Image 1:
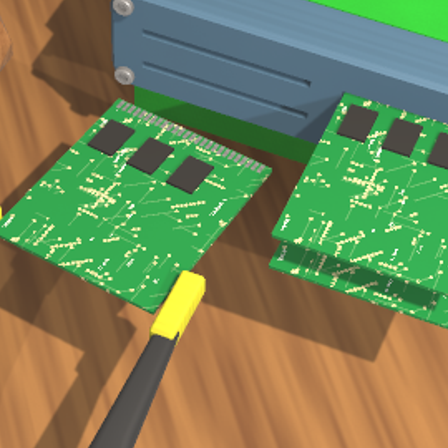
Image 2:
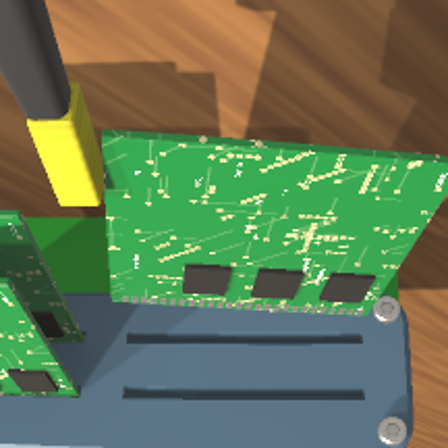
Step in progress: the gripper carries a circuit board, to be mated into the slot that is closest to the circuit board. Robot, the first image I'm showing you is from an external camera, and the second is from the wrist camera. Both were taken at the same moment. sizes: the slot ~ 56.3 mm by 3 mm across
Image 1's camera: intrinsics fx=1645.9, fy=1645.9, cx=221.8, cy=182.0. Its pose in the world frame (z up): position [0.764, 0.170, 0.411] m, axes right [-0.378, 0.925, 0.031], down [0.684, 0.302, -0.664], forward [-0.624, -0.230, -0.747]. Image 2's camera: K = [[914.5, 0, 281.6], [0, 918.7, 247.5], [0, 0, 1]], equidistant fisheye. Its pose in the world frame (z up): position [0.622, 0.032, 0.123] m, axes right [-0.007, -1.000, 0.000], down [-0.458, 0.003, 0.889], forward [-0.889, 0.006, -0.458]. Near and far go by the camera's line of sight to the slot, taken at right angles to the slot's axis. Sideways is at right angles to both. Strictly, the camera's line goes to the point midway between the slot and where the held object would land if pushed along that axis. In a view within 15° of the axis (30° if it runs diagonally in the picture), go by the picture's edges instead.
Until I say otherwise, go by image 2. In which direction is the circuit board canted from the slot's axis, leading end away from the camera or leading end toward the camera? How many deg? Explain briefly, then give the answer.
Leading end at (240, 306)
50 mm back along its center line: (272, 197)
If it were straight, that would be at (228, 183)
The difference has a component of 16.5 px toward the camera
At about 5.25 px/mm, that's 16.5 / 5.25 = 3.1 mm
Its rear end leans asin(3.1 / 50) = 4° that way, so its leading end points away from the camera
Final answer: Away, 4°
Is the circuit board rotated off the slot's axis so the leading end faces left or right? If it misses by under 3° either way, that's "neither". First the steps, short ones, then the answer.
Leading end at (240, 306)
50 mm back along its center line: (272, 197)
If it were straight, that would be at (228, 183)
The difference has a component of 42.6 px right
At about 6.09 px/mm, that's 42.6 / 6.09 = 7.0 mm
Its rear end leans asin(7.0 / 50) = 8° that way, so its leading end points left
Final answer: Left
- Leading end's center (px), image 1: (194, 134)
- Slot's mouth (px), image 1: (223, 89)
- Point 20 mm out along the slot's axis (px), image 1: (198, 131)
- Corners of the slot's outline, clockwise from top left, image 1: (142, 60), (307, 112), (307, 119), (142, 67)
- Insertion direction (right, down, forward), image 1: [0.38, -0.68, 0.62]
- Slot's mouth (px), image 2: (244, 338)
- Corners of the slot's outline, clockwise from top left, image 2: (127, 331), (362, 332), (363, 344), (126, 343)
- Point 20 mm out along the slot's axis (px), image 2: (240, 304)
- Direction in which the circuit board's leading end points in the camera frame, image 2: [-0.15, 0.41, 0.90]
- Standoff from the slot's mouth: 23.0 mm
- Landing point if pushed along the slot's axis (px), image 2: (244, 345)
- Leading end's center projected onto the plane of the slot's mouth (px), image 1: (223, 85)
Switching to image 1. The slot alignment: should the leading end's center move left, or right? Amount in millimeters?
Right, 0.8 mm
